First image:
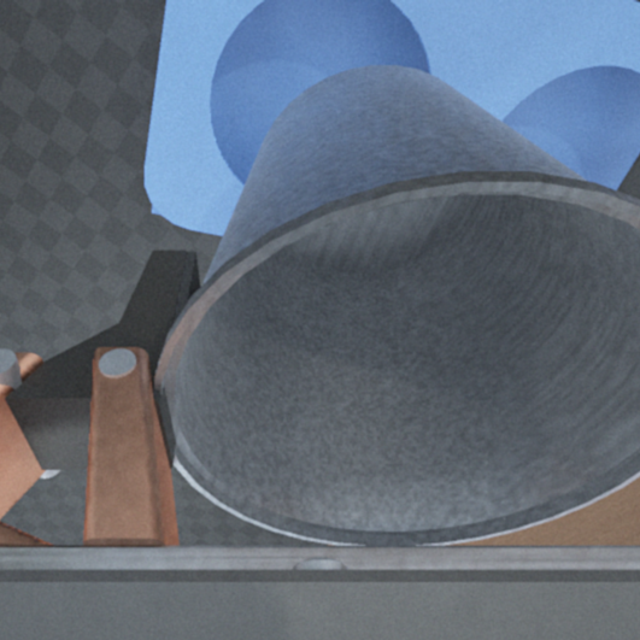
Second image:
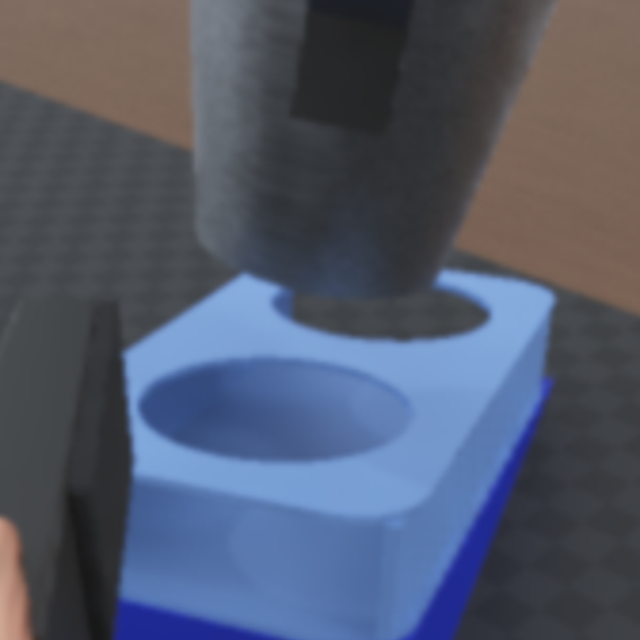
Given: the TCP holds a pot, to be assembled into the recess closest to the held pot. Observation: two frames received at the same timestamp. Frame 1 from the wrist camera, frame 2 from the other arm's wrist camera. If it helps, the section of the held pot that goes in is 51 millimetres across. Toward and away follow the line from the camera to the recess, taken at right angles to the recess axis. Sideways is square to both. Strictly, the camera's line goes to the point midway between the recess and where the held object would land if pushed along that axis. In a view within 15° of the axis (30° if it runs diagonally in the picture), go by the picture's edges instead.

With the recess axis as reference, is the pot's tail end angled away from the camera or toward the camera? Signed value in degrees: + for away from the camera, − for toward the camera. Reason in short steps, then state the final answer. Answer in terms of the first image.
Leading end at (368, 183)
50 mm back along its center line: (407, 343)
If it were straight, that would be at (442, 308)
The difference has a component of 16.6 px away from the camera
At about 4.98 px/mm, that's 16.6 / 4.98 = 3.3 mm
Its tail end leans asin(3.3 / 50) = 4° that way, so its leading end points toward the camera
Answer: 4
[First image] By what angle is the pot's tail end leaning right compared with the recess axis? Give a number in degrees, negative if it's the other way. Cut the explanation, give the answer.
-8
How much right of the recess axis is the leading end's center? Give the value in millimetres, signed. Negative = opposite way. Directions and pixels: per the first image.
0.7
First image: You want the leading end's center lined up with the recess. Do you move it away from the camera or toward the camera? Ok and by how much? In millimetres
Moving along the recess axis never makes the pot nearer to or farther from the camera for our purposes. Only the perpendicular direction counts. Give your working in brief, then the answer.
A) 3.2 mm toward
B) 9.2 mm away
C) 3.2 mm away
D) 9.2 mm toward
The first image: leading end at (368, 183), recess at (322, 109)
The second image: leading end at (319, 247), recess at (274, 404)
Let g be the gap along the axis, d the offset away from the first image's camera, and s the offset to the right in the first image
s ≈ 0.7 mm
In the first image it looks 18.9 mm out along the axis: 0.3 g + 0.96 d - 0.01 s = 18.9
In the second image it looks 32.8 mm out along the axis: 0.92 g + 0.18 d + 0.34 s = 32.8
Solving: g = 33.6 mm, d = 9.2 mm
Answer: D
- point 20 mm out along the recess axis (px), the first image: (335, 132)
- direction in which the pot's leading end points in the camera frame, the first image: [0.00, -0.68, 0.73]
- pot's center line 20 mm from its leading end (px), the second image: (337, 152)
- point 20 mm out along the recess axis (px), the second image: (278, 315)
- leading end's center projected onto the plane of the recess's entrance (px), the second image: (312, 397)
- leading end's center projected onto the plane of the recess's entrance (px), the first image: (341, 137)
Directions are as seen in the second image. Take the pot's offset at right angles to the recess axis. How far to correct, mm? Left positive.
7.9 mm
